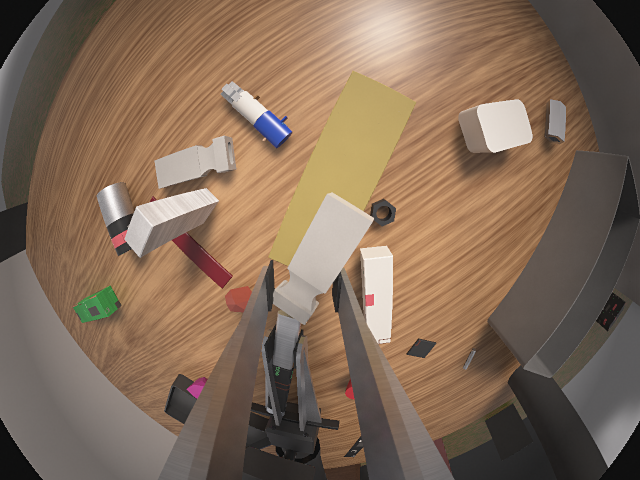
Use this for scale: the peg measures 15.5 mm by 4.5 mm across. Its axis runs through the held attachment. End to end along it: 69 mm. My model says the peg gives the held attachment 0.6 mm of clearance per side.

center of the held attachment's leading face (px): (291, 307)
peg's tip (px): (289, 315)
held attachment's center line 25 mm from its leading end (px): (309, 277)
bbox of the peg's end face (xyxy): [277, 310, 302, 320]
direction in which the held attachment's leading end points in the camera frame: [-0.46, 0.79, 0.40]
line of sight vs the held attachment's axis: 49°
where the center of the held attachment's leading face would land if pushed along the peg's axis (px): (289, 315)
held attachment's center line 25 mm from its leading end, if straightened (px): (297, 271)
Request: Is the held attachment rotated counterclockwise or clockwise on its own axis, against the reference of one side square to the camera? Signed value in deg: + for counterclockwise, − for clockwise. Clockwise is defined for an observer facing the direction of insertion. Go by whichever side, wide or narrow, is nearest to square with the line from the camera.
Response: -5
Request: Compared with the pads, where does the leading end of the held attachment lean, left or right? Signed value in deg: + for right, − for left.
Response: -24
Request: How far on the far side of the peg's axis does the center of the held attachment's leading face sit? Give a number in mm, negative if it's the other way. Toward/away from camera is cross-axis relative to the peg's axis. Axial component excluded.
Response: -0.1
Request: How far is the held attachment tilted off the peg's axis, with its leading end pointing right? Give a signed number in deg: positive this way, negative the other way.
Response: -16
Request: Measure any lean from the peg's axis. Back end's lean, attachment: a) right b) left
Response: a
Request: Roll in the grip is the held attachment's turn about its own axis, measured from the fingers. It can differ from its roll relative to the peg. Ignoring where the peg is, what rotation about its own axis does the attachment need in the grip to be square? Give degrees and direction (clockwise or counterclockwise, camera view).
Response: 24° counterclockwise
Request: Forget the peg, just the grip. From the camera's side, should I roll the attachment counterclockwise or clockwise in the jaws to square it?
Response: counterclockwise
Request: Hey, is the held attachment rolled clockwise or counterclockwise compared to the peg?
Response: clockwise
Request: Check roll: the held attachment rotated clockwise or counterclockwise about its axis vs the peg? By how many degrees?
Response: 9° clockwise
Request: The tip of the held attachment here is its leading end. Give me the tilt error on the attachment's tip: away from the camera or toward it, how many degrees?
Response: Away from the camera, 4°
